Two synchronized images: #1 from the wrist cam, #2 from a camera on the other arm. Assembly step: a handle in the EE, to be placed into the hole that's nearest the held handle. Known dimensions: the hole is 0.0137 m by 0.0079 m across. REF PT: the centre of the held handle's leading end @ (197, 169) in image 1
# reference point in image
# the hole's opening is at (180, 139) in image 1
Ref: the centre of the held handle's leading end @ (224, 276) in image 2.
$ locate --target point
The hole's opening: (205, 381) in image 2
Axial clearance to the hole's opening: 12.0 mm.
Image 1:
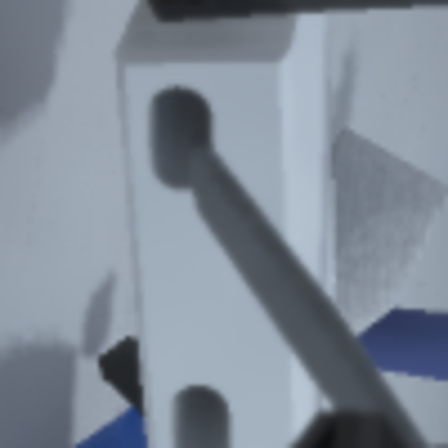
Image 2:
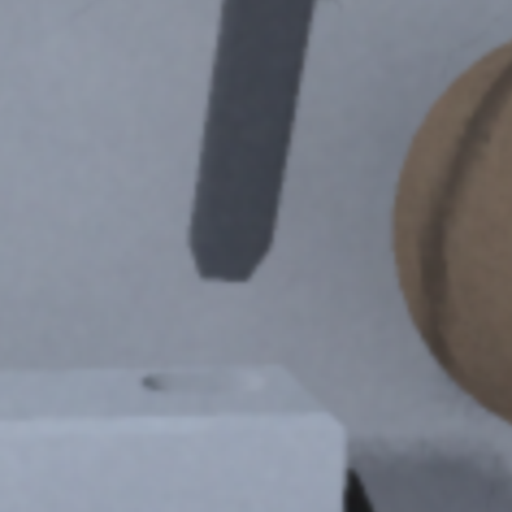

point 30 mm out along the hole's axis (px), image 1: (145, 249)
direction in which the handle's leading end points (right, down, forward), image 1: [-0.34, -0.47, 0.81]
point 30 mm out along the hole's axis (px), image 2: (207, 100)
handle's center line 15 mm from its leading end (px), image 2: (245, 145)
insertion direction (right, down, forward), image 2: [0.01, 0.99, 0.12]
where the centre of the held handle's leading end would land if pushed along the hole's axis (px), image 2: (223, 390)
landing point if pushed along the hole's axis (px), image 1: (209, 129)
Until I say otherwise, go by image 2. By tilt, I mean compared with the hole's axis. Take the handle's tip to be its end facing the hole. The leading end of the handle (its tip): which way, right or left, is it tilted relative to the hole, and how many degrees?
Left, 7°
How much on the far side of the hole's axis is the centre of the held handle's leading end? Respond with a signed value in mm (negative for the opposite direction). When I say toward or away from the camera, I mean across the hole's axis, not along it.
-3.2
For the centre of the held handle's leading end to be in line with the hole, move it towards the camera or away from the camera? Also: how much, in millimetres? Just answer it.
3.2 mm away
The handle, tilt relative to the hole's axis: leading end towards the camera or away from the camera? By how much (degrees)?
19 degrees away
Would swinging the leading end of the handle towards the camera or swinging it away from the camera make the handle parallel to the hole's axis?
towards
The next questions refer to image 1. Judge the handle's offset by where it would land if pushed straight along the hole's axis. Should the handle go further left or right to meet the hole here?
left
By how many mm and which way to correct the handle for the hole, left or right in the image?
3.0 mm left
